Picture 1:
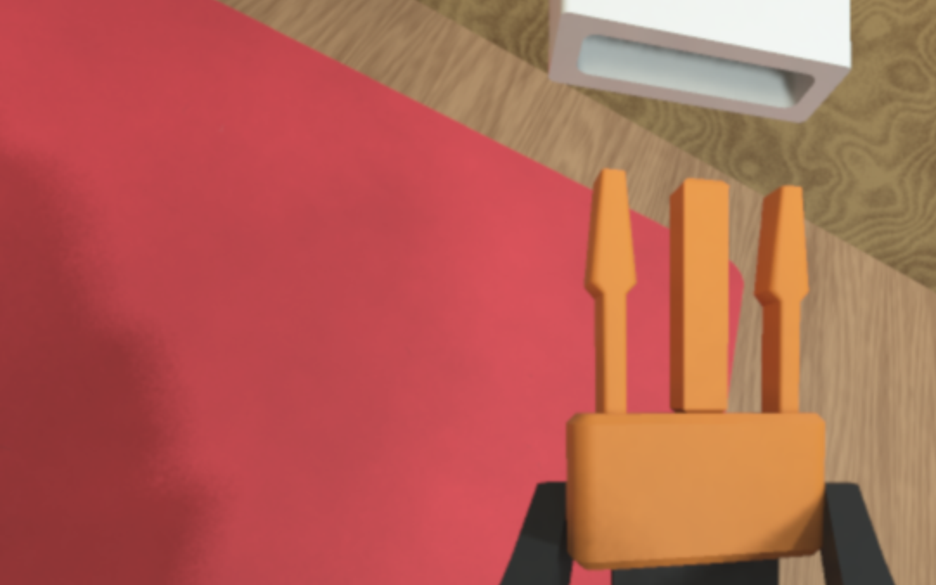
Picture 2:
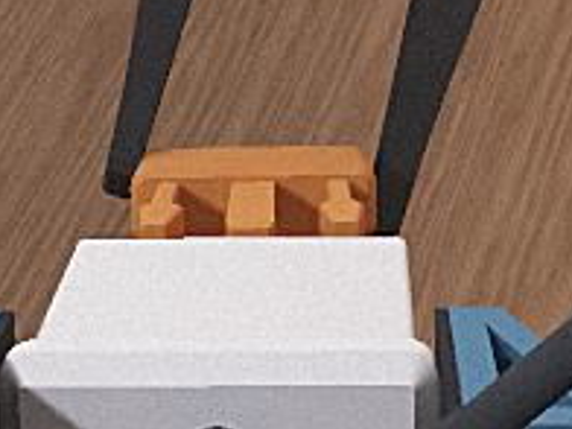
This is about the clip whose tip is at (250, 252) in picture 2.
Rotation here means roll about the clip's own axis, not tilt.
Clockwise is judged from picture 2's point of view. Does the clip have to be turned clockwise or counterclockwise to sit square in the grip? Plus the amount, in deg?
clockwise, 17.2 deg
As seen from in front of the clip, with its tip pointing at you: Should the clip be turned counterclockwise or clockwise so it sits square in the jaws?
clockwise
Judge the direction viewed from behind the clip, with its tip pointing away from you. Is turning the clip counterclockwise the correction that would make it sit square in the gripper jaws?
yes
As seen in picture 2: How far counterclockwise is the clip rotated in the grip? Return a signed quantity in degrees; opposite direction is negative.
17.2
